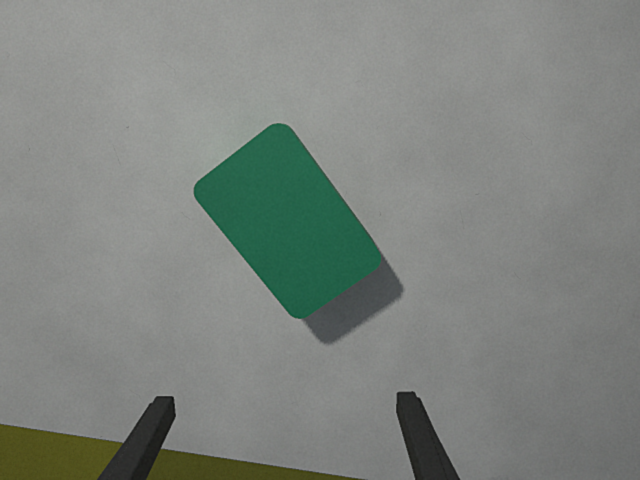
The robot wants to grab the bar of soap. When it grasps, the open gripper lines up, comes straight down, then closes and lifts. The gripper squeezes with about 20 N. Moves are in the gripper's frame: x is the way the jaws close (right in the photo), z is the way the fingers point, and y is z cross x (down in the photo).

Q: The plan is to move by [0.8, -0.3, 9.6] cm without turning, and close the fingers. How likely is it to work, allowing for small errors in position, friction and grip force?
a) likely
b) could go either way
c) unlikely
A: c

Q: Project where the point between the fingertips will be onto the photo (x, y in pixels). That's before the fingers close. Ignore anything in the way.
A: [312, 286]

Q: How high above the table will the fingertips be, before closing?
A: 1.1 cm

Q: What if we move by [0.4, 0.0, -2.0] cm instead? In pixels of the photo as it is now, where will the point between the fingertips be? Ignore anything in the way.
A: [295, 446]

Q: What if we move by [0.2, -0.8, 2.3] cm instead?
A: [293, 345]

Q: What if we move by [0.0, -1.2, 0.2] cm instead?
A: [285, 366]

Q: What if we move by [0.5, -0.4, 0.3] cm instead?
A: [303, 385]

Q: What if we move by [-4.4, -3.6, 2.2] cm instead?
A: [154, 270]

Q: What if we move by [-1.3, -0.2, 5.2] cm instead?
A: [260, 325]

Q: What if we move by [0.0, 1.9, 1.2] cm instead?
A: [289, 431]

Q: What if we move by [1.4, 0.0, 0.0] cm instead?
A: [332, 403]
